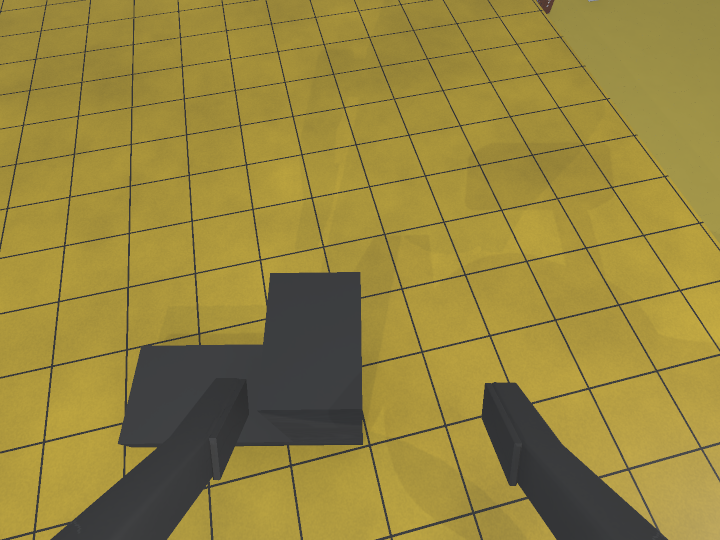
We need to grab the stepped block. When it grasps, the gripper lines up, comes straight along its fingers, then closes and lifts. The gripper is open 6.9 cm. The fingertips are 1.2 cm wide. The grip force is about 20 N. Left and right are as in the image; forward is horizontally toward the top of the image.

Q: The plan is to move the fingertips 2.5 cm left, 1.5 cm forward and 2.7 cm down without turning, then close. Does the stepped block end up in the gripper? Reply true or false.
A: true

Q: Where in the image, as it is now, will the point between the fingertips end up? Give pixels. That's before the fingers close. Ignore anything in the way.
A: [295, 372]

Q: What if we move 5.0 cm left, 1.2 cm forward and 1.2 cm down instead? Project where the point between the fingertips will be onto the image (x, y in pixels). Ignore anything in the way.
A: [215, 369]
